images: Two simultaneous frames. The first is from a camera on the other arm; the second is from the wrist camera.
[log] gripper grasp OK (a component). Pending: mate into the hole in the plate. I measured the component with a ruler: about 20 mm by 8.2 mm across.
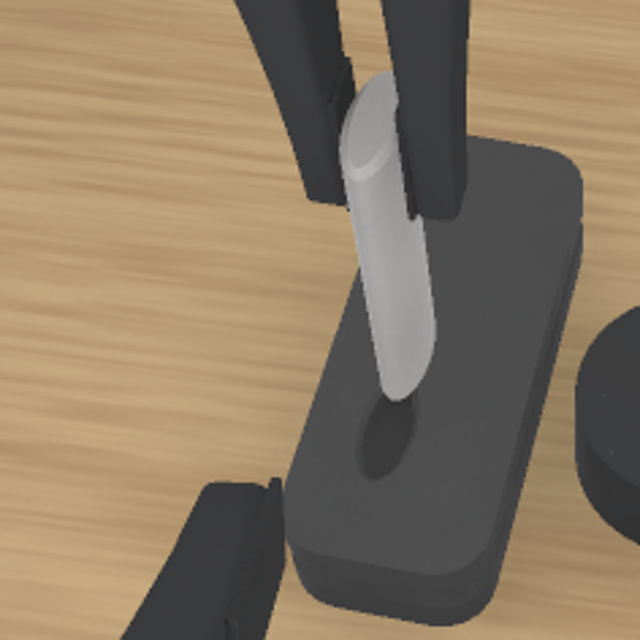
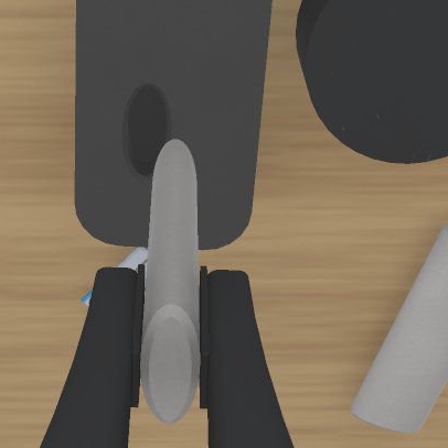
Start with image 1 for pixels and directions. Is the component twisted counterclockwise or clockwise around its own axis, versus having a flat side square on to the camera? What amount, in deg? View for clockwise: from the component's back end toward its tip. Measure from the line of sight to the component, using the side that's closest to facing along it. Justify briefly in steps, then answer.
Across its tip, its midline runs from (391, 351) to (425, 356)
Square to the camera, that would run from (391, 356) to (425, 351)
So it's rolled about 20° clockwise
Answer: Clockwise, 20 degrees

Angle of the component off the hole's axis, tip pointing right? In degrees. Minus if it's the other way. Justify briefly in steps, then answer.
Tip at (408, 354)
50 mm back along its center line: (379, 160)
If it were straight, that would be at (379, 160)
The difference has a component of 0.0 px right
At about 7.09 px/mm, that's 0.0 / 7.09 = 0.0 mm
Its back end leans asin(0.0 / 50) = 0° that way
Answer: 0

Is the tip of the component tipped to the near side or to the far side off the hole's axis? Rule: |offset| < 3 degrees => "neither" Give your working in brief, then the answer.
If it were straight, the component would be seen about 34° from end-on
It's seen about 34° from end-on
Its back end leans 34 - 34 = 0°
Answer: neither

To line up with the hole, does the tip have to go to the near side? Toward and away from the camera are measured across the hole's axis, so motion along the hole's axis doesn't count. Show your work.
Image 1: tip at (408, 354), hole at (387, 428)
Image 2: tip at (174, 186), hole at (146, 133)
Let g be the gap along the axis, d the offset away from image 1's camera, and s the offset to the right in image 1
s ≈ 5.7 mm
In image 1 it looks 11.6 mm out along the axis: 0.52 g + 0.85 d - 0.02 s = 11.6
In image 2 it looks 9.2 mm out along the axis: 0.39 g - 0.83 d - 0.4 s = 9.2
Solving: g = 25.5 mm, d = -1.8 mm
Answer: No

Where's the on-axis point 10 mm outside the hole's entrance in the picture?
(382, 399)

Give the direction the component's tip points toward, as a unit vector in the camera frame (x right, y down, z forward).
[-0.01, 0.50, 0.86]

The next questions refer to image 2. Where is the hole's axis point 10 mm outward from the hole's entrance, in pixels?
(145, 152)

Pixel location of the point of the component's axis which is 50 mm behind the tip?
(170, 335)

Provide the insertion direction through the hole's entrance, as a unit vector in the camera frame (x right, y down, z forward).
[-0.01, -0.48, 0.88]

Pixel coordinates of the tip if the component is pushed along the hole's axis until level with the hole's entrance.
(175, 133)

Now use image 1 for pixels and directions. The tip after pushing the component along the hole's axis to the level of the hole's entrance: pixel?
(420, 432)
